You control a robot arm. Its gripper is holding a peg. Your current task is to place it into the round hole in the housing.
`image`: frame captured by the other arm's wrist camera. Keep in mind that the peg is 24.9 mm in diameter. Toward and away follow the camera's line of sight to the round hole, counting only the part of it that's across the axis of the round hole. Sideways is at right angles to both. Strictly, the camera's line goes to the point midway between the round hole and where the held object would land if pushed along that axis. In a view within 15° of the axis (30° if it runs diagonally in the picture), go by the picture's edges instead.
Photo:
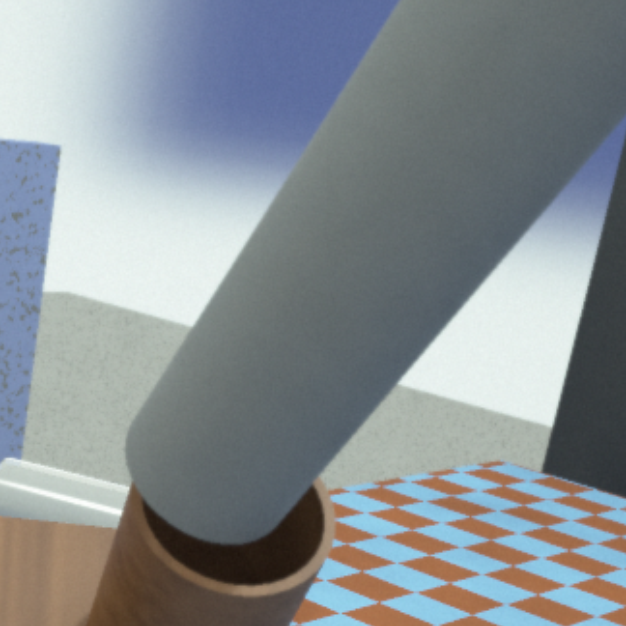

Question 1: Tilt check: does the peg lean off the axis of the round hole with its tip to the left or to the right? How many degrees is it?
10 degrees left
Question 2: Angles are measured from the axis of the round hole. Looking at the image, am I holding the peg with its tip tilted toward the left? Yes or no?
Yes
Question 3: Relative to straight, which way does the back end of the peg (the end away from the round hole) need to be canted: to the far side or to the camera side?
Camera side
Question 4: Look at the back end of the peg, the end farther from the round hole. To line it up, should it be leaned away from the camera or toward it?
Toward it
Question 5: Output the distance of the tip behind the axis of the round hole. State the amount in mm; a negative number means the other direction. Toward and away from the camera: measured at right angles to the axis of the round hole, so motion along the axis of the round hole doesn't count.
+2.5
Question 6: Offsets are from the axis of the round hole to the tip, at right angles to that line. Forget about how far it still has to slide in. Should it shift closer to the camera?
Yes
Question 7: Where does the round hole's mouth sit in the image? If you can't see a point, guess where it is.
[233, 506]
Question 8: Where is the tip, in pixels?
[207, 468]
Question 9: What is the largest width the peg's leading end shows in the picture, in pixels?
177
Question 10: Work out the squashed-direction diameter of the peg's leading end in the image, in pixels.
127
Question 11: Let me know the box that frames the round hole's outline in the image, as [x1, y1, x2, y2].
[142, 432, 324, 586]
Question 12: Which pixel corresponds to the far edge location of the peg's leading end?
[230, 411]
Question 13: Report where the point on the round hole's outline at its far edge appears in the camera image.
[259, 440]
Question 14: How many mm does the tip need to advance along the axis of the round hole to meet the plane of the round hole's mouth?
2.6 mm
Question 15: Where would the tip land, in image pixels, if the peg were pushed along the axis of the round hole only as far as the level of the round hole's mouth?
[203, 479]
